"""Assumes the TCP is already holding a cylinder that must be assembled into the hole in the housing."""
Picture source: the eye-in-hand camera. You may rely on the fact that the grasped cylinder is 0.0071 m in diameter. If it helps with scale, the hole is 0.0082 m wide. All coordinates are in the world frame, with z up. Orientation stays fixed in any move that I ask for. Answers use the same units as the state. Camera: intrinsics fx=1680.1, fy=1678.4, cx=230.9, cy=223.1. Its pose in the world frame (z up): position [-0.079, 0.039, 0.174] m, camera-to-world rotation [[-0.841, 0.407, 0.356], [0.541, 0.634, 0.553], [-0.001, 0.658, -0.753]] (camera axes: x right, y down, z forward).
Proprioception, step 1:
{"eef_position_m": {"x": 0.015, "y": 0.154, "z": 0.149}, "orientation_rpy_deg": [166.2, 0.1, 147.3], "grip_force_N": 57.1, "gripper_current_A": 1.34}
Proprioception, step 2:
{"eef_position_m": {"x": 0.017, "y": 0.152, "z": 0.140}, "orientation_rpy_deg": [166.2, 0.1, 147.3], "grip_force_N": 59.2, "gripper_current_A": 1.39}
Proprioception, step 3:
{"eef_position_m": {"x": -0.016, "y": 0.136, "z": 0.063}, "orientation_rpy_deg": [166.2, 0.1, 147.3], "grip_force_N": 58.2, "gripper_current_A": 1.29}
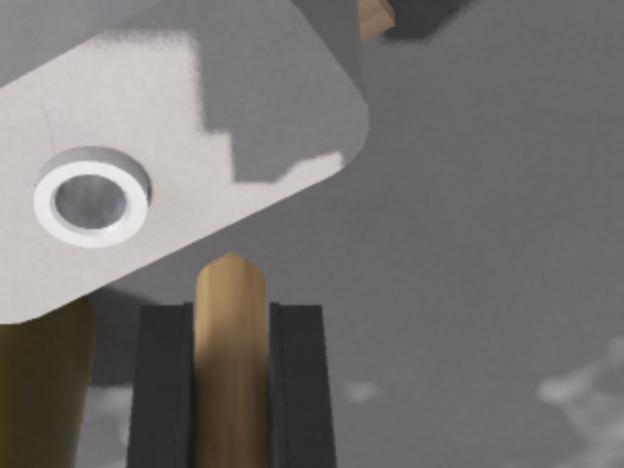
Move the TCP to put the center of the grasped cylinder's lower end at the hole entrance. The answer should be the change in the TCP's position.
{"x": 0.017, "y": -0.003, "z": -0.016}

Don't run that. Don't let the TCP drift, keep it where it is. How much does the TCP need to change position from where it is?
{"x": 0.000, "y": 0.000, "z": 0.000}

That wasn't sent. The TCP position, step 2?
{"x": 0.017, "y": 0.152, "z": 0.140}
